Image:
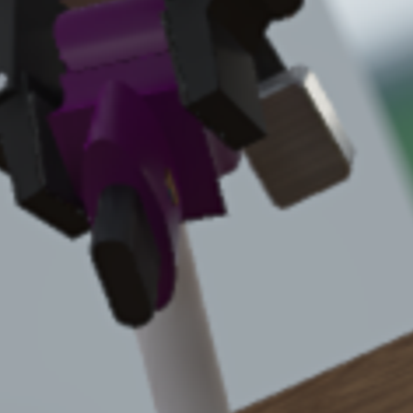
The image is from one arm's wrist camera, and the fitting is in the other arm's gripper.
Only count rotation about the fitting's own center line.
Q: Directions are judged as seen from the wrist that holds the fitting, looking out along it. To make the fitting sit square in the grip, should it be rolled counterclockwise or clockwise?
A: clockwise
